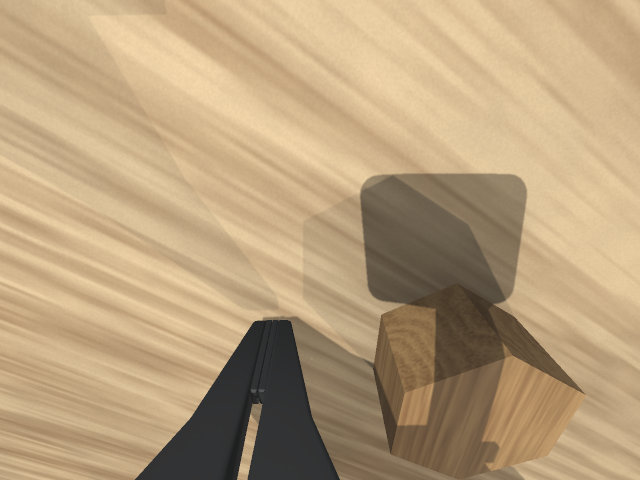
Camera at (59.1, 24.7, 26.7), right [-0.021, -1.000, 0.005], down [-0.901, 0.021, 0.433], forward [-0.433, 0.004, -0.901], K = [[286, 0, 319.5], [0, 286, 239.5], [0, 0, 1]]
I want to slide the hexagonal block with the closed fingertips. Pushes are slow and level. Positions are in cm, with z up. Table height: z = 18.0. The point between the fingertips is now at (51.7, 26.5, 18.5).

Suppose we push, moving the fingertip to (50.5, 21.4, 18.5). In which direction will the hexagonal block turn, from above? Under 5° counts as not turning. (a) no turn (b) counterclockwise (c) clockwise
a

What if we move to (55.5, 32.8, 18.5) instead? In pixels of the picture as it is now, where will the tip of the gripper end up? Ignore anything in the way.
(61, 235)
